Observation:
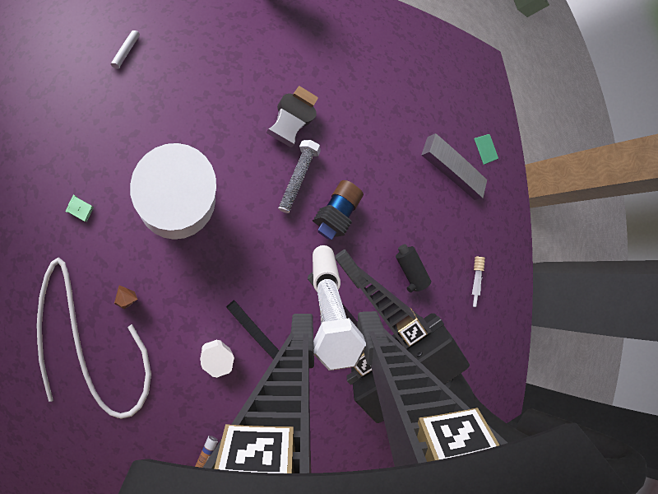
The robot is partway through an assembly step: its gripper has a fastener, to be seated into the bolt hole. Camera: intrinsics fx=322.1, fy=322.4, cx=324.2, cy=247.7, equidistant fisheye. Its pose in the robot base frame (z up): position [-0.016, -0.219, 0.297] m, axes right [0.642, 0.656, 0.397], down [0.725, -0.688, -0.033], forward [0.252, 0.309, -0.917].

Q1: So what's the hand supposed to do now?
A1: Tilt the fastener's tail end 4.9° away from the camera, pivoting on its tip. Move the fastener 2 mm towards the camera. Then push it straight in.
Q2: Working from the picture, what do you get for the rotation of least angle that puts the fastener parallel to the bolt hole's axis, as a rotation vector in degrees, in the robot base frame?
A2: [4, 3, 2]
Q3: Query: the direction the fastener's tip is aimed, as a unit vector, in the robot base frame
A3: [0.06, 0.40, -0.91]
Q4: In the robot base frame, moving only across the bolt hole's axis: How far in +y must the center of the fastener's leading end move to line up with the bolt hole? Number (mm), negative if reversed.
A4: 1
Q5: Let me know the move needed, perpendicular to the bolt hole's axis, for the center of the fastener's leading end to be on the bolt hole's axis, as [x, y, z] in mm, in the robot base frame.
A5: [-1.8, 1.5, 0.8]
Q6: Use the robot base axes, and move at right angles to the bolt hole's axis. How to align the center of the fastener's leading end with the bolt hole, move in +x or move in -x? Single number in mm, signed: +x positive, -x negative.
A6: -2
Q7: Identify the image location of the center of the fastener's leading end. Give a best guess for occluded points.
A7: [327, 288]
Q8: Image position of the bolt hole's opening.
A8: [327, 283]
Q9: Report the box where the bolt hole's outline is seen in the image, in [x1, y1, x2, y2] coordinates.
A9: [316, 273, 338, 293]
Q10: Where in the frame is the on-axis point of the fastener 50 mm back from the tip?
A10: [334, 323]
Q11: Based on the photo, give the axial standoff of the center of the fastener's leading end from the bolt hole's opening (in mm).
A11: 1 mm
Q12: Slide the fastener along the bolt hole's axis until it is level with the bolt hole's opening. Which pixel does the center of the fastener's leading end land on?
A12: [327, 287]
